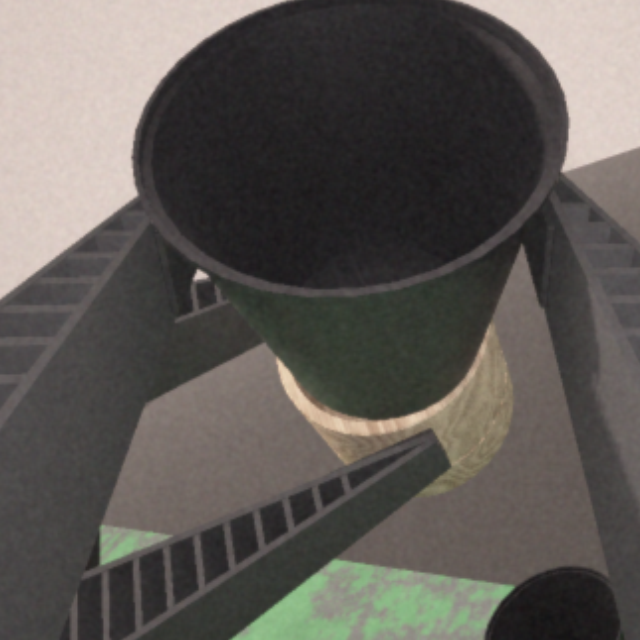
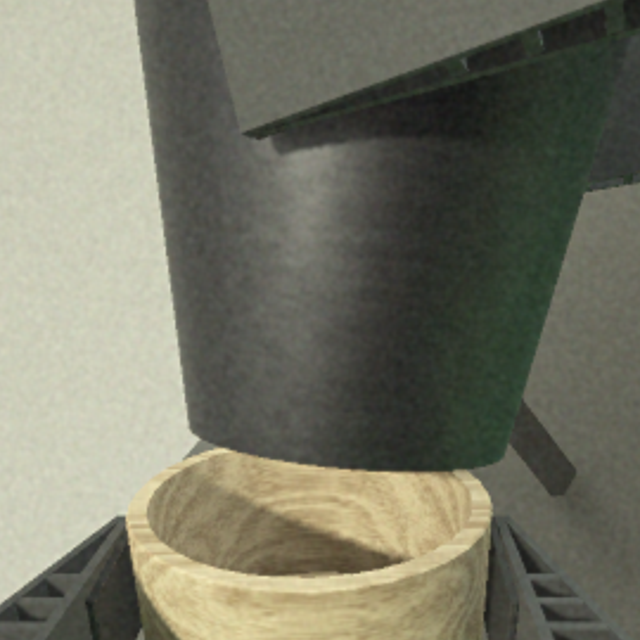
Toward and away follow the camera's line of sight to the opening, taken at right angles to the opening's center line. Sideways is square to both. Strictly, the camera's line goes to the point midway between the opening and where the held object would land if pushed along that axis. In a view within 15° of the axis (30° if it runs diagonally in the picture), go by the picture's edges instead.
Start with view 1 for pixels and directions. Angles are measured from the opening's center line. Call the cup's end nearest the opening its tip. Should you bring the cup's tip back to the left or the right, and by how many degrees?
The right, 9°
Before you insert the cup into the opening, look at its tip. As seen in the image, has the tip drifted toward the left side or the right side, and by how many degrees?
The left side, 9 degrees
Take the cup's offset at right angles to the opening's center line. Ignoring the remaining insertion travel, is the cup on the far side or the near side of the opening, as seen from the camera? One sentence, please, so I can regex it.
It is on the near side.
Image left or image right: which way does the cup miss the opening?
Image right
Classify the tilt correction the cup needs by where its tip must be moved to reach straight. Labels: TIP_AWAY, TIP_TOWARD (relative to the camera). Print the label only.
TIP_TOWARD
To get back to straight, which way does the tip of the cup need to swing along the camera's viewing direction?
Toward the camera
